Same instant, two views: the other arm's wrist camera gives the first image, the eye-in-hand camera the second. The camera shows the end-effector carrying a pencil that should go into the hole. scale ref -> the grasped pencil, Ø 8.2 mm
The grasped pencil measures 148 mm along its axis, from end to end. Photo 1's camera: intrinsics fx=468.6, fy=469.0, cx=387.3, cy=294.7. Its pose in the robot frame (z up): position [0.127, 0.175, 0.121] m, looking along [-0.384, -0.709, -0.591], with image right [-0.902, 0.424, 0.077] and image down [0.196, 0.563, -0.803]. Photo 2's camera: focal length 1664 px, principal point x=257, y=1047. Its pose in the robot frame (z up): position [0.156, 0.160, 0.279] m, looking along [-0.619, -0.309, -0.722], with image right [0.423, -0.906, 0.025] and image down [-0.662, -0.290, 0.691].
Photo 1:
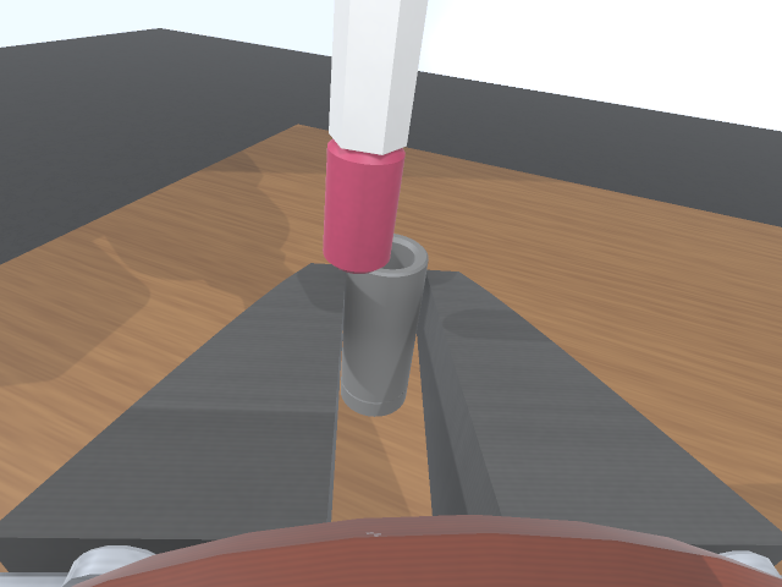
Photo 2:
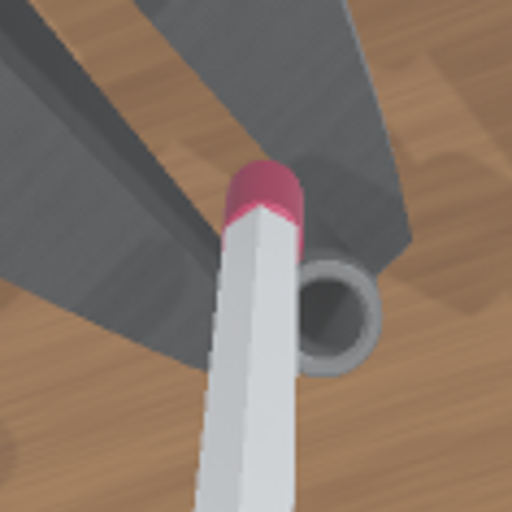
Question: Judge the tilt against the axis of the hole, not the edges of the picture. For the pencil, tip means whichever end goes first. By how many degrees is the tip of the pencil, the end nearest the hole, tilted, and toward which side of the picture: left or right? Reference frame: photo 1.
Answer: 2° to the left
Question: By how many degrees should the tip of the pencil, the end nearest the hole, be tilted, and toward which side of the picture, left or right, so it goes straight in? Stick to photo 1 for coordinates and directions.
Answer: 2° to the right
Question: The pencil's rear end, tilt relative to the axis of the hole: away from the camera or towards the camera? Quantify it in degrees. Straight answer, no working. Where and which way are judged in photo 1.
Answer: 1 degree towards
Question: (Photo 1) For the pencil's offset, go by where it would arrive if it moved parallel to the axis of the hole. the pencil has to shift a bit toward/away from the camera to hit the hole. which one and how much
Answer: away, 17.1 mm
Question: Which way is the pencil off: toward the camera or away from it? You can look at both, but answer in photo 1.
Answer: Toward the camera, 17.1 mm.
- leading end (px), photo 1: x=356, y=259
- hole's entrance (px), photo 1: x=388, y=251
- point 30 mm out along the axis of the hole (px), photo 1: x=409, y=45
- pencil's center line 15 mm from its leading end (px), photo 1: x=367, y=137
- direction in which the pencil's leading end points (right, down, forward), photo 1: [-0.12, 0.78, 0.61]
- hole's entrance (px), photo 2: x=325, y=322
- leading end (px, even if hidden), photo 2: x=264, y=198
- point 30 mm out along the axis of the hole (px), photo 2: x=338, y=434
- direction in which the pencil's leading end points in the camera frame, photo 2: [0.02, -0.70, 0.72]
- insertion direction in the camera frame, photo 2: [-0.02, -0.70, 0.72]
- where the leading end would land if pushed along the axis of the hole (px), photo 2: x=263, y=172
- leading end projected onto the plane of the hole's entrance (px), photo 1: x=352, y=315
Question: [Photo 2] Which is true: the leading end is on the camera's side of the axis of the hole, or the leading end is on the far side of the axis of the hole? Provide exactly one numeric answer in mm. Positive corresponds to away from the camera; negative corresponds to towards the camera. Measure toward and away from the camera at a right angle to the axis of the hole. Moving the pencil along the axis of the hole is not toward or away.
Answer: -16.8
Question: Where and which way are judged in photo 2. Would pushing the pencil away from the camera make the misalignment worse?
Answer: No
